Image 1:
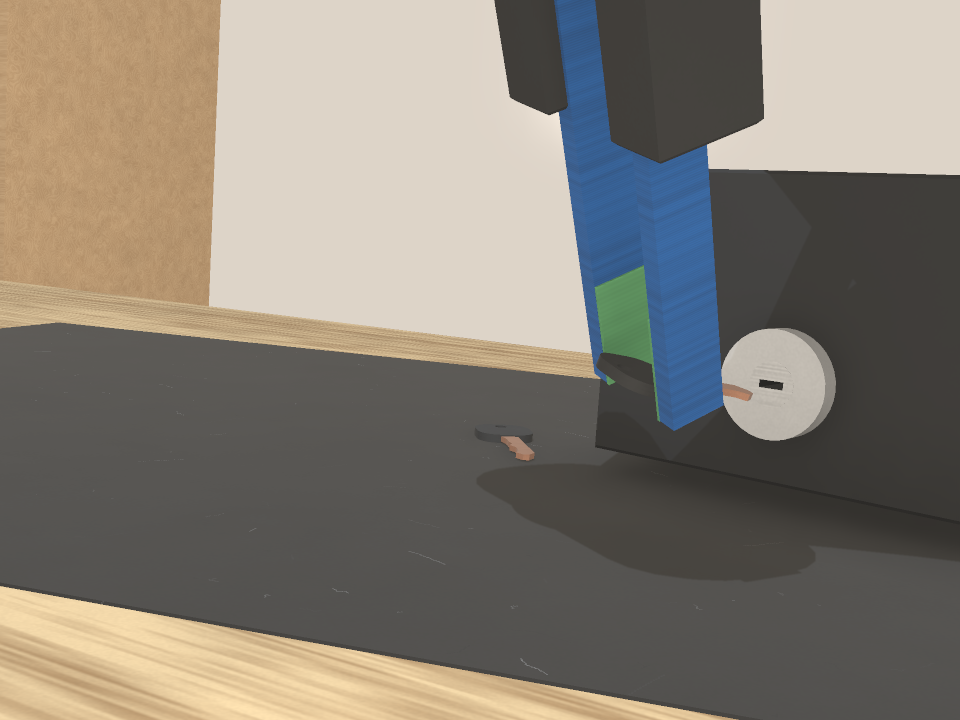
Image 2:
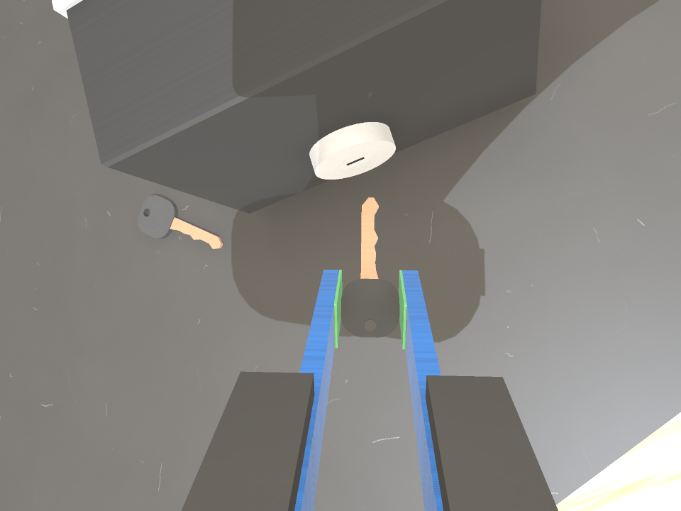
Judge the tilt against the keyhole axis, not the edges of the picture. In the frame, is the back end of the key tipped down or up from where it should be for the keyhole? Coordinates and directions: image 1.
up

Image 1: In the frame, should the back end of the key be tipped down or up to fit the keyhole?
down

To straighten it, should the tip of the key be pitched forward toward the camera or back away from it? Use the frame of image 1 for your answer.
The tip should be pitched back away from the camera.

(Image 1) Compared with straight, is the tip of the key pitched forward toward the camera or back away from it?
The tip is pitched forward toward the camera.

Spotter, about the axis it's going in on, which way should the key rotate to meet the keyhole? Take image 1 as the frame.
Counterclockwise

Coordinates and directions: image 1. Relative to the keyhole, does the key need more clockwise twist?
No.

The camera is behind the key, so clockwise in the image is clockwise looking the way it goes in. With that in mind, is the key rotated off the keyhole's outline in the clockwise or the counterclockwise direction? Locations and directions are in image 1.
It's rotated off in the clockwise direction.

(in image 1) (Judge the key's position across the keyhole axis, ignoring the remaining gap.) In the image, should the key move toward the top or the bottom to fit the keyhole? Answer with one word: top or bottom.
top

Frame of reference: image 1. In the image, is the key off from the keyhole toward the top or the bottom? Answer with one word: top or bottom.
bottom
